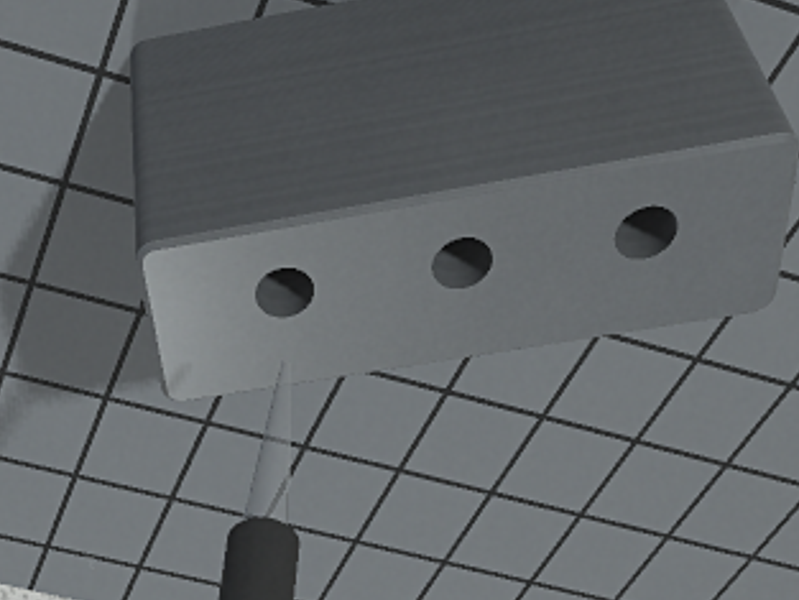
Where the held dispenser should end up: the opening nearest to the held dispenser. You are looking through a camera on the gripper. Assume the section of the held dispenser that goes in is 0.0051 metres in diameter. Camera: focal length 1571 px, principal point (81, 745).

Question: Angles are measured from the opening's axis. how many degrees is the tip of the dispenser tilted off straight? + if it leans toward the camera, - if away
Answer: +2°
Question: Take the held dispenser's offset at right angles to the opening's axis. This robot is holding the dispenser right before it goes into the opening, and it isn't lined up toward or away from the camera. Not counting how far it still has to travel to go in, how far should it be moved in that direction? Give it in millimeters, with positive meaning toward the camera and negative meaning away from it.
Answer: -6.7 mm
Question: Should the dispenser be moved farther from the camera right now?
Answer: Yes
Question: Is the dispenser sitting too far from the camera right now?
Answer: No
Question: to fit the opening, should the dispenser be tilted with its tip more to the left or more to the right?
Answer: left
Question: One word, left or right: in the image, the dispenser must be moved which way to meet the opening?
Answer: right
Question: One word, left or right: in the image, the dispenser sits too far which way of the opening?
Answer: left
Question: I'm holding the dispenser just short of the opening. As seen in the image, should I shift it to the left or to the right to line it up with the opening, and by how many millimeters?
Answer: To the right, 0.9 mm
